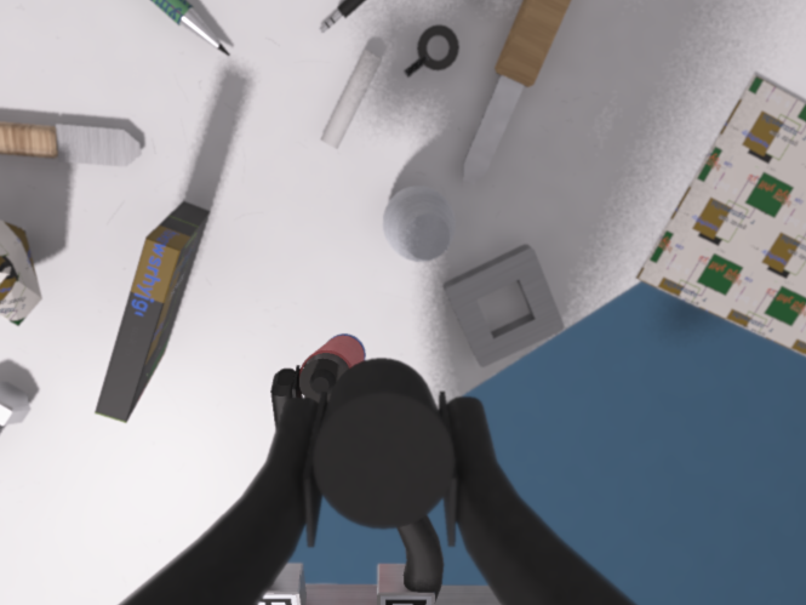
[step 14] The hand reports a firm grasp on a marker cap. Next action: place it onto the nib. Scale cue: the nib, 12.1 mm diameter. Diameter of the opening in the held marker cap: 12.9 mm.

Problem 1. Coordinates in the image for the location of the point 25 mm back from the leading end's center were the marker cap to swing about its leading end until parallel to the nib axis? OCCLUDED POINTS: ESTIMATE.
x=377, y=443

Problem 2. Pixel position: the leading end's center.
x=381, y=409

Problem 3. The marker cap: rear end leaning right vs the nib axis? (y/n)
yes

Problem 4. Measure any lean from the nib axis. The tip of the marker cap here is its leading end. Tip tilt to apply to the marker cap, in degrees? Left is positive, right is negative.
-2°

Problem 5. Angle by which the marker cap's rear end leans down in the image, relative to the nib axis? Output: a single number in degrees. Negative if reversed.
2

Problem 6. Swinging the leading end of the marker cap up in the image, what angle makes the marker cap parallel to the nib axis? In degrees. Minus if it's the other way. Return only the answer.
-2

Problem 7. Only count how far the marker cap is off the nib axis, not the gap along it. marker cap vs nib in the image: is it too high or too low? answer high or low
high

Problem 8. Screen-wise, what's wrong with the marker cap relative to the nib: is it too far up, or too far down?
It's too far up on the screen.

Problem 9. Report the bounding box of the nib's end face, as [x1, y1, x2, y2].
[312, 377, 328, 393]

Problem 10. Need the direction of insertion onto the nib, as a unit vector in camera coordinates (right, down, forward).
[0.01, -0.13, 0.99]

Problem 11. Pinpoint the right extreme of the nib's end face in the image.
x=328, y=385

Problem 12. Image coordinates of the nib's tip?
x=320, y=385

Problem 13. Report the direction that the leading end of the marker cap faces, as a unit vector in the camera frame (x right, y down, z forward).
[-0.02, -0.18, 0.98]

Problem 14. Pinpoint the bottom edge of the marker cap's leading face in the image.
x=381, y=460

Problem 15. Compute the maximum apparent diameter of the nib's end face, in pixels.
16 px

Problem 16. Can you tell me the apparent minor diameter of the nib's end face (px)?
16 px

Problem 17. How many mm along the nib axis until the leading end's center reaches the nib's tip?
Can't tell exactly from nearly end-on: roughly 40 to 58 mm. A side view would settle it.

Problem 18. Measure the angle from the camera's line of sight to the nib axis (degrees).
9°

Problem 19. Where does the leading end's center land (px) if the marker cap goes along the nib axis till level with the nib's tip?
x=386, y=371
